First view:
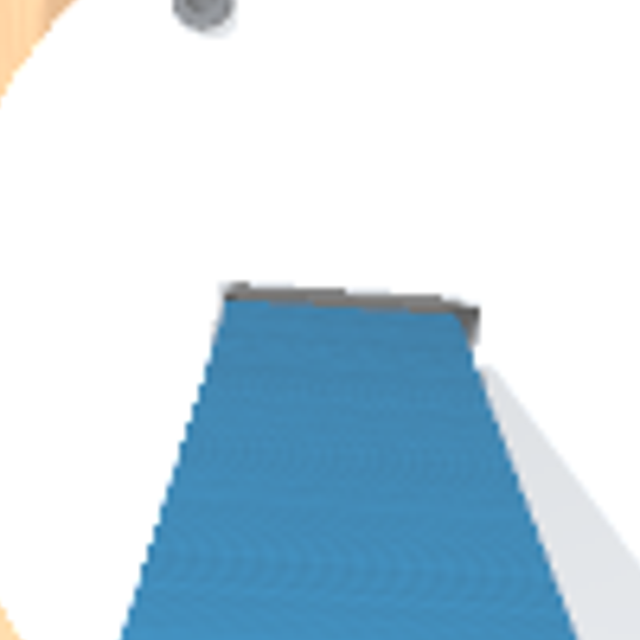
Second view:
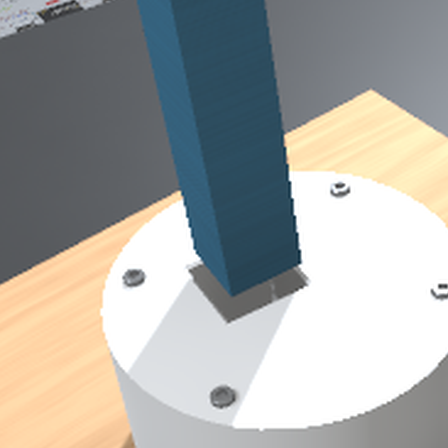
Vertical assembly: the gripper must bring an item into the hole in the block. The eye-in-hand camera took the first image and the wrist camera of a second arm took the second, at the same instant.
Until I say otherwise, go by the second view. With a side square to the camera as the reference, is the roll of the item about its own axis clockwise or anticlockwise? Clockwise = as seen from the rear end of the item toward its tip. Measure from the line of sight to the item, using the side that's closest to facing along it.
anticlockwise

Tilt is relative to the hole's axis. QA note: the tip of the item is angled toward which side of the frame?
Right

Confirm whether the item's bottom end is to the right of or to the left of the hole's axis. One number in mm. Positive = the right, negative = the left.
0.9

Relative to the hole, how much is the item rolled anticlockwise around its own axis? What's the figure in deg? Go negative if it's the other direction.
0.0

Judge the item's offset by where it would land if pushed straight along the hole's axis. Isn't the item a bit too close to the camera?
No

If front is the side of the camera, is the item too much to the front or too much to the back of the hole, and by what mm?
Too much to the back, 1.7 mm.
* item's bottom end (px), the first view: [334, 420]
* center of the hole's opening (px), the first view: [344, 427]
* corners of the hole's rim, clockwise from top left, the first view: [224, 291], [482, 308], [462, 561], [208, 543]
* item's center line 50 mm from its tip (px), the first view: [335, 567]
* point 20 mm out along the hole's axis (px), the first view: [348, 467]
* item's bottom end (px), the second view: [248, 257]
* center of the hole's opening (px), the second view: [247, 275]
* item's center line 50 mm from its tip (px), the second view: [220, 112]
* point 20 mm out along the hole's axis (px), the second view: [239, 221]
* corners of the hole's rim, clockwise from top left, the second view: [186, 267], [264, 233], [309, 283], [228, 320]
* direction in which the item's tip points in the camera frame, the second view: [0.06, 0.72, 0.70]
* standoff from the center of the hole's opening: 5.0 mm
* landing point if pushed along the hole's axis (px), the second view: [249, 270]
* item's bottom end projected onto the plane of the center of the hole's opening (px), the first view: [333, 411]
